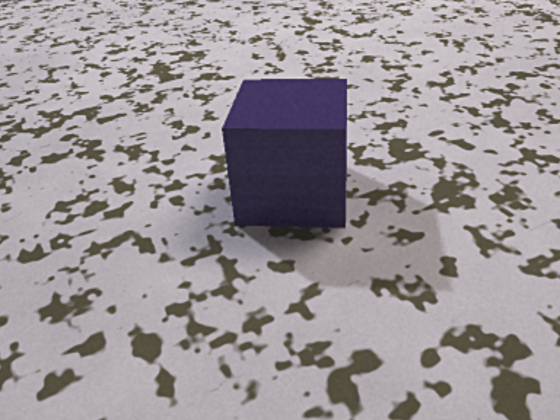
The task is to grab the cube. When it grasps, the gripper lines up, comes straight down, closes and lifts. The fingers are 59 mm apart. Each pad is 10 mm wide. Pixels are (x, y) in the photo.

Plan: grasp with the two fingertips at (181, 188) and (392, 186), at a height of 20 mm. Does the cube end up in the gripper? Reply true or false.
false
